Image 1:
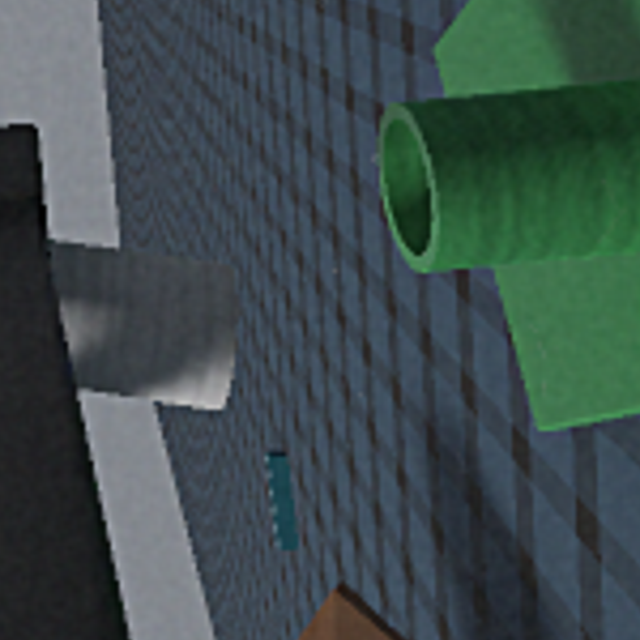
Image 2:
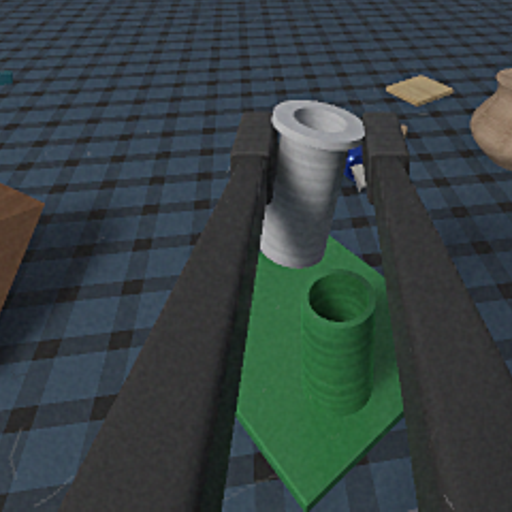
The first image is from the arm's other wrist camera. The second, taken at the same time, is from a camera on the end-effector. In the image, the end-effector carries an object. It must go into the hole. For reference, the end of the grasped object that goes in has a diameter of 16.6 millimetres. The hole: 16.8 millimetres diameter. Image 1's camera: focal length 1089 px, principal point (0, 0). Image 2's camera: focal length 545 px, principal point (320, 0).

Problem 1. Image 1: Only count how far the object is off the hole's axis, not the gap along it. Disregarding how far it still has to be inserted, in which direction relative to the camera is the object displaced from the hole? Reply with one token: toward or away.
toward
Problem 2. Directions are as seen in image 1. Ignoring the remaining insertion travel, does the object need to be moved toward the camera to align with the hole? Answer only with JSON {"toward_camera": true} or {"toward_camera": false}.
{"toward_camera": false}
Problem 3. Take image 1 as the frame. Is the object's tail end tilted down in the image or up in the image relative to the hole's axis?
up
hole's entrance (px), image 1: (406, 186)
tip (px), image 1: (223, 336)
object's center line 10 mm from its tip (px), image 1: (139, 323)
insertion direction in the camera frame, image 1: [0.99, -0.10, -0.03]
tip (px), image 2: (291, 245)
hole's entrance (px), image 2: (338, 296)
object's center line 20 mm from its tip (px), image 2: (308, 171)
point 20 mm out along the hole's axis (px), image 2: (339, 235)
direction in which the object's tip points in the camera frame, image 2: [-0.21, 0.96, 0.17]
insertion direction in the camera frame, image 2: [0.00, 0.96, 0.26]
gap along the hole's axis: 25.1 mm
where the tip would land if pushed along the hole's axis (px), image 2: (293, 327)
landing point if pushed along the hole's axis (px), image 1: (437, 316)
